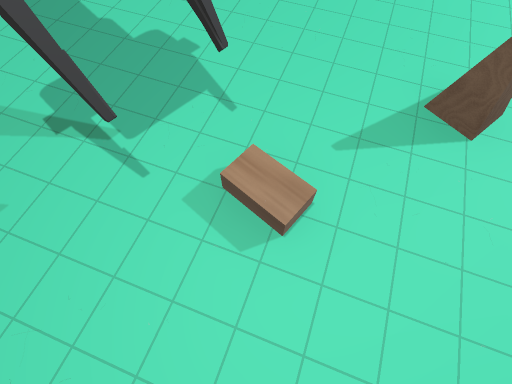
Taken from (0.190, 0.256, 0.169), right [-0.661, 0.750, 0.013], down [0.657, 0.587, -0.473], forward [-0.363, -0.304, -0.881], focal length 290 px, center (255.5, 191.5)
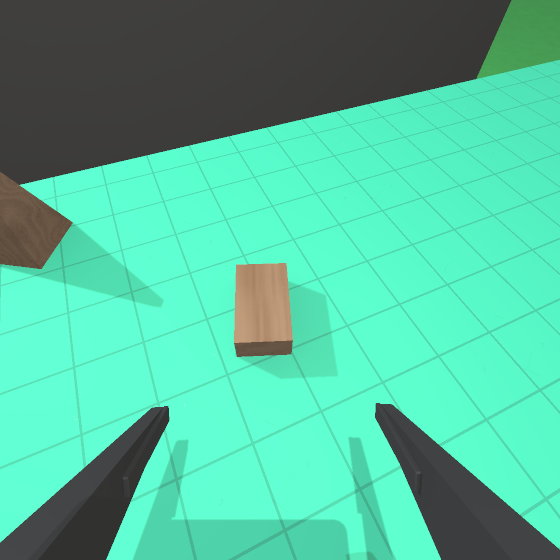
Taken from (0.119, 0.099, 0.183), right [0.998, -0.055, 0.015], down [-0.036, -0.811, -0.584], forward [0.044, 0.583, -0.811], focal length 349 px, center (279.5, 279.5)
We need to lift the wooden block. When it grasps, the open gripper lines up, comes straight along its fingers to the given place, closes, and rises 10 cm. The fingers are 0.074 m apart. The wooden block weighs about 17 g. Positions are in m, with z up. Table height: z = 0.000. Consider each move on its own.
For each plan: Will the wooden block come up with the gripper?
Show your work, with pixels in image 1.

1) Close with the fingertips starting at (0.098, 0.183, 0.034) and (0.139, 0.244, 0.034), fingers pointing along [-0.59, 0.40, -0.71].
Open fingertips: (263, 126) and (303, 241)
Their height above the table: 0.034 m
Way in: clear.
Between the pads: nothing. They close 0.020 m short of it.
Answer: No.

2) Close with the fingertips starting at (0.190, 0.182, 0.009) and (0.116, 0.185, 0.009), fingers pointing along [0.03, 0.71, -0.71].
Open fingertips: (154, 250) and (246, 170)
Their height above the table: 0.009 m
Way in: a finger hits the wooden block at (243, 152).
Answer: No.
